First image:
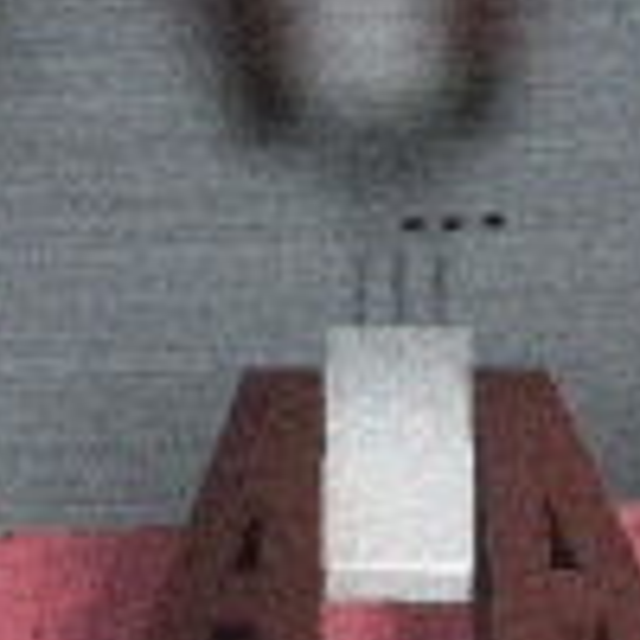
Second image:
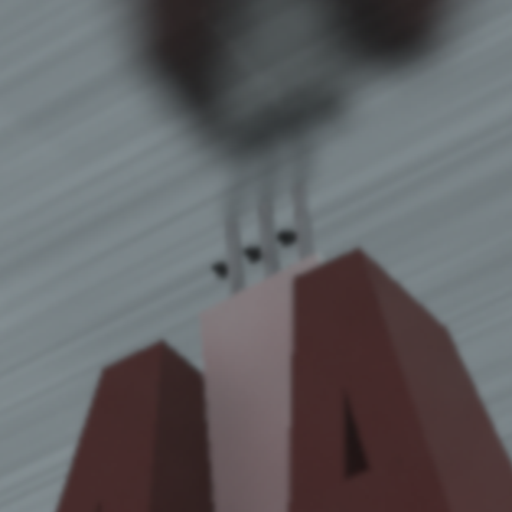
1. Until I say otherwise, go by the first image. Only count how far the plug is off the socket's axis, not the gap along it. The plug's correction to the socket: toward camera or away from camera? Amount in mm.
Toward camera, 3.1 mm.
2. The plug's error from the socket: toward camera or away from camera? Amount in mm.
Away from camera, 3.1 mm.
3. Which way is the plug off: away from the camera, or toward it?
away
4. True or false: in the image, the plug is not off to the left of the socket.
False
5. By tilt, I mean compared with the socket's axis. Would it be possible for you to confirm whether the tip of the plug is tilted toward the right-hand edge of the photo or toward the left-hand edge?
It is tilted toward the right-hand edge.
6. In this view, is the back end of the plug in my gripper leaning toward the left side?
Yes
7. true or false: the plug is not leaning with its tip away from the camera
false
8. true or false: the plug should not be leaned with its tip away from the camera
true
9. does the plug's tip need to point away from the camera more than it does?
no
